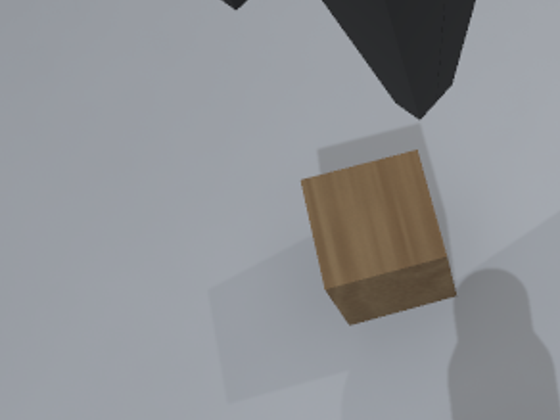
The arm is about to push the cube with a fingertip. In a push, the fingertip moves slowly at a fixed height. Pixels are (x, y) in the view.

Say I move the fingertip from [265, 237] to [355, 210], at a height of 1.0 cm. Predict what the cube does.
It slides, and turns clockwise by about 40° (seen from above).
